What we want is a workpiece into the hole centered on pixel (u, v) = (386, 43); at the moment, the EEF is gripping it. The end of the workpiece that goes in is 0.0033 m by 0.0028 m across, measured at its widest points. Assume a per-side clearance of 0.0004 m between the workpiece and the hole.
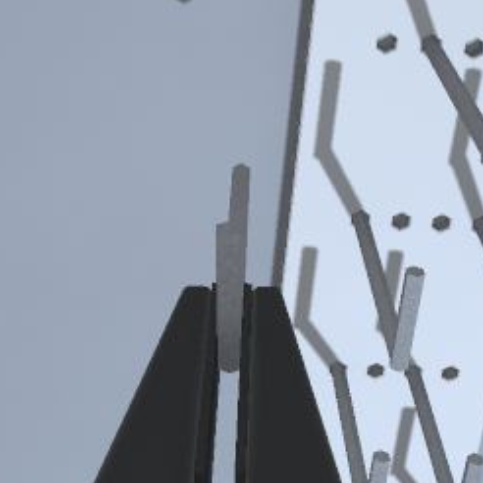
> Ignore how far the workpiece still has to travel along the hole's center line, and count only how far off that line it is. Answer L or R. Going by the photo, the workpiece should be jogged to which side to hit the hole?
R
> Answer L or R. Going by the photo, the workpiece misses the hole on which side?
L
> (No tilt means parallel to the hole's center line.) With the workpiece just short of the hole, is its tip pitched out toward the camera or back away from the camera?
Back away from the camera
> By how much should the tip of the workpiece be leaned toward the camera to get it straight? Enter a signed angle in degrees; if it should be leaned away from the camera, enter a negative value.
2.5°
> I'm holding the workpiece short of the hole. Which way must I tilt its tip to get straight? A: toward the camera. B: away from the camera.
A
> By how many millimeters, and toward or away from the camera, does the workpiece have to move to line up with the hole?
1.0 mm toward the camera.
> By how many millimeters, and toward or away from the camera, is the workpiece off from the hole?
1.0 mm away from the camera.
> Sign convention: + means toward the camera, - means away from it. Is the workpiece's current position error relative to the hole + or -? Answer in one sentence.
The error is -.
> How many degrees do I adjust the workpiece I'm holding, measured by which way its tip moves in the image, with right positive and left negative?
-3.3°
